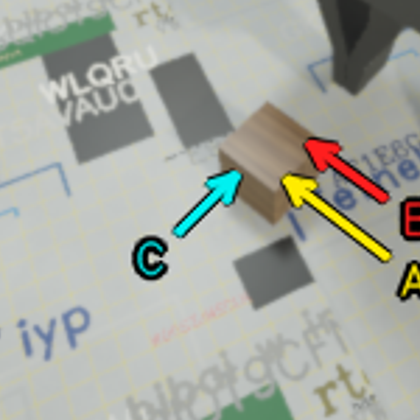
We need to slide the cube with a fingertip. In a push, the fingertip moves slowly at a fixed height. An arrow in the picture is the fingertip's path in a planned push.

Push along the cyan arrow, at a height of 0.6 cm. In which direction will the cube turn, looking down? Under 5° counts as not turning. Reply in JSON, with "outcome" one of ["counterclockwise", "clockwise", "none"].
{"outcome": "clockwise"}
